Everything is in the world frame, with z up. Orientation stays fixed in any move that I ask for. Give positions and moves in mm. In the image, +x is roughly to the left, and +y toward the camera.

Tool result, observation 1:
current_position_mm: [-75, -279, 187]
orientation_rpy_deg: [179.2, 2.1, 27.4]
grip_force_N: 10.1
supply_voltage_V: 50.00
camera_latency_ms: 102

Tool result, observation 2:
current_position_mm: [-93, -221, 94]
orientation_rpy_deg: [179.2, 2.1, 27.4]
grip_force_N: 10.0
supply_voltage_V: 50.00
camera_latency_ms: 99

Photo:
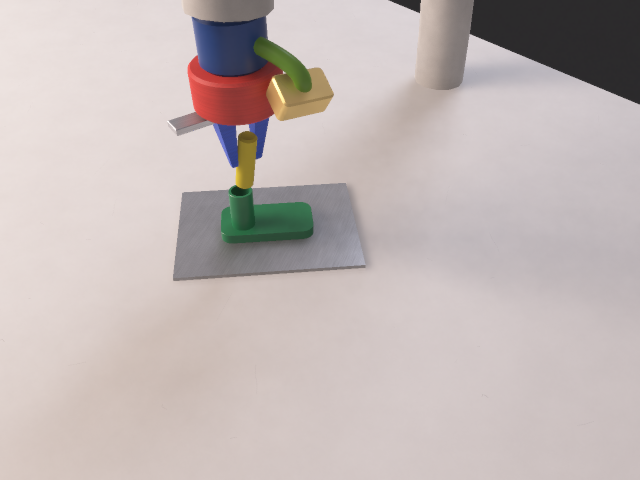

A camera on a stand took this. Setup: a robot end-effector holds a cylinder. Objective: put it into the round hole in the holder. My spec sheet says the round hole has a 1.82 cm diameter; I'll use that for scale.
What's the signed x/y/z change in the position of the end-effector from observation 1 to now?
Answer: [-18, 58, -93]
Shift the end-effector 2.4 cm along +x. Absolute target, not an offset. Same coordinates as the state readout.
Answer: [-69, -221, 94]
